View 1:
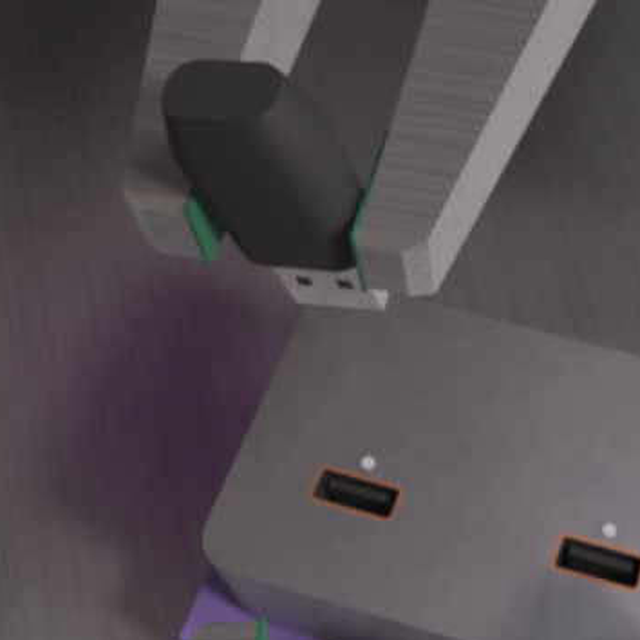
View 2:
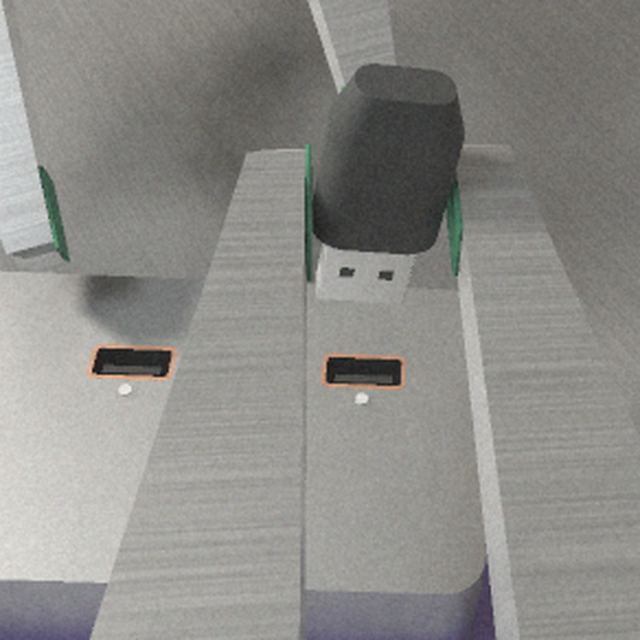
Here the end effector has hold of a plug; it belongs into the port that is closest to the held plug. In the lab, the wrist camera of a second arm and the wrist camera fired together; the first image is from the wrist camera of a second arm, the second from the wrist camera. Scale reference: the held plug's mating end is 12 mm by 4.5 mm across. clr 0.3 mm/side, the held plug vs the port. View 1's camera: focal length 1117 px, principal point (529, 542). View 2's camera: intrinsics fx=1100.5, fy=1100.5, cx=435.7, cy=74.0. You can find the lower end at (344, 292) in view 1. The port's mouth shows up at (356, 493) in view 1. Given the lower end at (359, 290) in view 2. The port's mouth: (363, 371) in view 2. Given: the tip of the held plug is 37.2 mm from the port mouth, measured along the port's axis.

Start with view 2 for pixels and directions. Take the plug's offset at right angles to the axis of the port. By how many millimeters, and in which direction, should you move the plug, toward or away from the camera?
11 mm away from the camera
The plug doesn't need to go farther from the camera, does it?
Yes, it does.
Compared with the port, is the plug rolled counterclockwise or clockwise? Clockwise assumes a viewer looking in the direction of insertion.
Counterclockwise
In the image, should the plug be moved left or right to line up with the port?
Right
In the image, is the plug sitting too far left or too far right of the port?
Left
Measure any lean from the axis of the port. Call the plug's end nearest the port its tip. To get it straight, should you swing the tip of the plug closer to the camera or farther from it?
farther
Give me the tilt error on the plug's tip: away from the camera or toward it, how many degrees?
Toward the camera, 6°
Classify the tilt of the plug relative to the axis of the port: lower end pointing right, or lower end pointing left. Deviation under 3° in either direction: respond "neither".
Left
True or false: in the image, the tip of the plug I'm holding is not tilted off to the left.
False
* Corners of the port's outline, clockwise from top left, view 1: (323, 468), (400, 490), (389, 519), (311, 497)
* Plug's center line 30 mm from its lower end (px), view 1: (247, 132)
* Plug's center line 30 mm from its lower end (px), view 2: (397, 123)
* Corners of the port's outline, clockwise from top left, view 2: (327, 356), (401, 359), (400, 386), (324, 383)
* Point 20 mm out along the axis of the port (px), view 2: (364, 299)
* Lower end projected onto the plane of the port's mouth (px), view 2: (358, 431)
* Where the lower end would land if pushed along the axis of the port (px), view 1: (381, 432)
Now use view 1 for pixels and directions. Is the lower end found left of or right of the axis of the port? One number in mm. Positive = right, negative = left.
7
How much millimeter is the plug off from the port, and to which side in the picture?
7 mm to the right
